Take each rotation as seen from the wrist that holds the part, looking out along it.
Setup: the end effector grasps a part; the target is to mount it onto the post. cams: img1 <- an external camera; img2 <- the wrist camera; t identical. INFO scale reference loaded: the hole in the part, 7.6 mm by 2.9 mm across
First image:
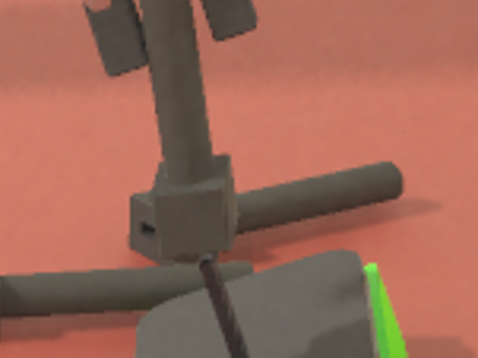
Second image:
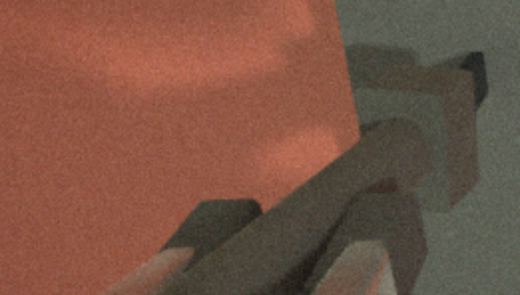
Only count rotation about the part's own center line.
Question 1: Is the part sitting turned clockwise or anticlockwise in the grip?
Clockwise
